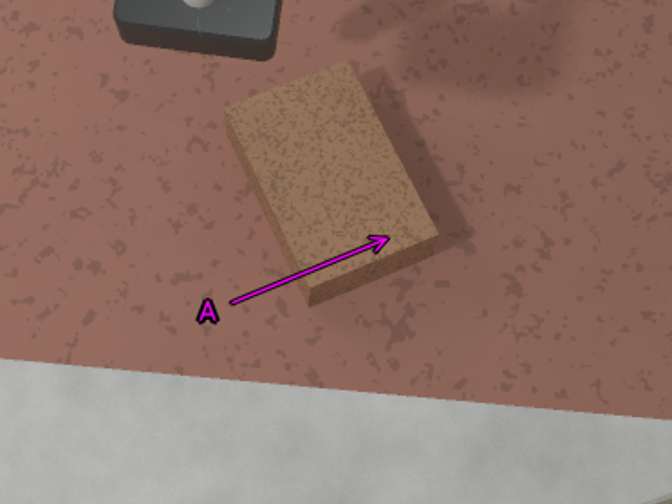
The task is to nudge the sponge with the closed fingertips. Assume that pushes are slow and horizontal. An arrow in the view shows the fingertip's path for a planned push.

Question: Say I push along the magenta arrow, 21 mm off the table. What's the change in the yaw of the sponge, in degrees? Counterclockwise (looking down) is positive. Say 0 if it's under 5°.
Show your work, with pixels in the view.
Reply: The push goes from (232, 302) to (386, 238).
In the view, it goes mostly right.
The center of mass is at (328, 182). Projected to the push's height, it's at (328, 175).
The push's line passes below the center of mass.
Pushing right, below the center of mass, turns it counterclockwise.
Answer: 37
